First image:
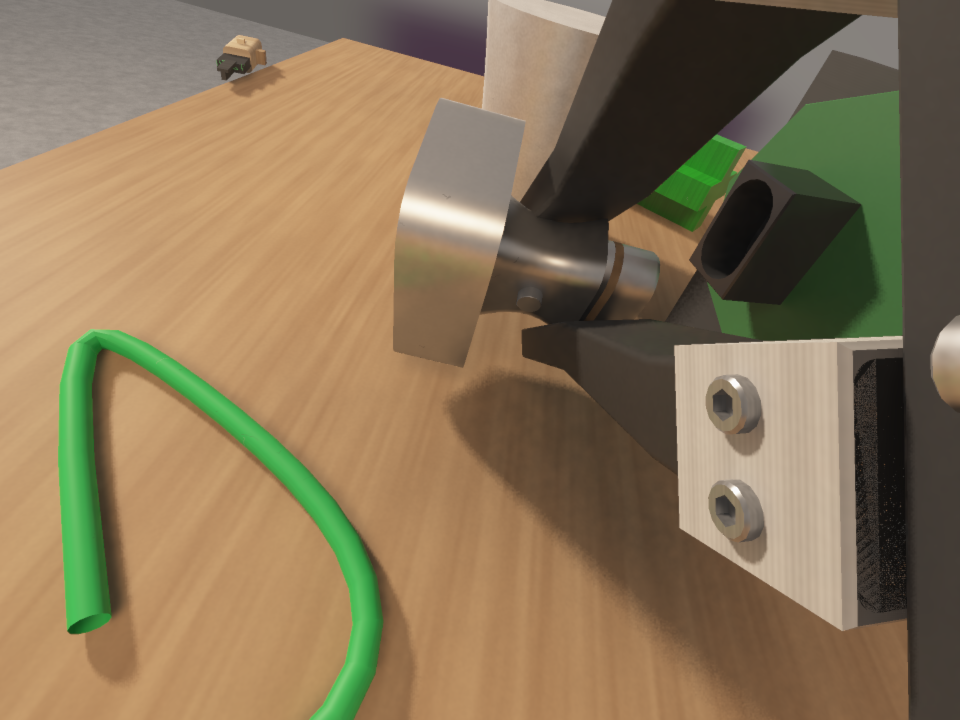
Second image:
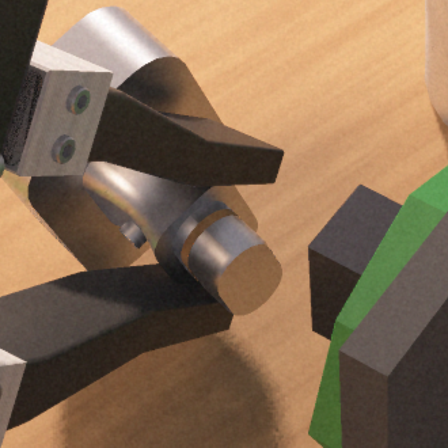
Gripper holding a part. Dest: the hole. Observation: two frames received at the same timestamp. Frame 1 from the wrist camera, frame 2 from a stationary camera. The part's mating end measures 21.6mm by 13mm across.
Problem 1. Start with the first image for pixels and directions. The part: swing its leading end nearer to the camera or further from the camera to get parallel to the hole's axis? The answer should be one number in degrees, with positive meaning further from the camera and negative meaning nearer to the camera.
13

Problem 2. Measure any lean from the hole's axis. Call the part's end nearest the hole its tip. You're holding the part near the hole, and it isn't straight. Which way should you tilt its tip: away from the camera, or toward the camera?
away

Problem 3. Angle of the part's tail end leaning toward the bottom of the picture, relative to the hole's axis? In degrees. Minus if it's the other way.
-8

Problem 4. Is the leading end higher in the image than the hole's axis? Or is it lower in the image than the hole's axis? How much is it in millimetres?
Lower, 16 mm

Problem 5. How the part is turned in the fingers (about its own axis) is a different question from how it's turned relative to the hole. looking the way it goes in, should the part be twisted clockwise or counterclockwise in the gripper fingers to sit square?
clockwise

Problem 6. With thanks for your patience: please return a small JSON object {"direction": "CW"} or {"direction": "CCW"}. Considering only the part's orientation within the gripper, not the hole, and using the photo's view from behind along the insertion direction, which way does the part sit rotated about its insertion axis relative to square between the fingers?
{"direction": "CCW"}

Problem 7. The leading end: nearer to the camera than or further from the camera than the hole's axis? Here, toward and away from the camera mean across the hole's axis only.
Further

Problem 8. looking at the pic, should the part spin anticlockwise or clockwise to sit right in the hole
anticlockwise

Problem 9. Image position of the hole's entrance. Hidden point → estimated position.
x=733, y=231

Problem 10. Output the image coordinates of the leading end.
x=637, y=294

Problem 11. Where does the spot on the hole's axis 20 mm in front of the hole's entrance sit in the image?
x=652, y=220

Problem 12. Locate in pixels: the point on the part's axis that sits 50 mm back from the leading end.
x=420, y=239

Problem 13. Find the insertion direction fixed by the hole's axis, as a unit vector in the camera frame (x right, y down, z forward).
[0.97, 0.04, 0.25]

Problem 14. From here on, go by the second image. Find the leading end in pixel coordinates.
x=250, y=280

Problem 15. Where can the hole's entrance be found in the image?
x=334, y=257

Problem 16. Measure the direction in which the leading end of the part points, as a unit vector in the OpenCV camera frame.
[0.67, 0.56, -0.48]

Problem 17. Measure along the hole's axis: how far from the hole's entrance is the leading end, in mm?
17 mm

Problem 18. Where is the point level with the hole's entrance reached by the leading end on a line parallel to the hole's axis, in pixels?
x=327, y=322

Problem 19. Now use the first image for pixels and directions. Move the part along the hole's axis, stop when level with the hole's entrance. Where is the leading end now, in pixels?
x=700, y=299
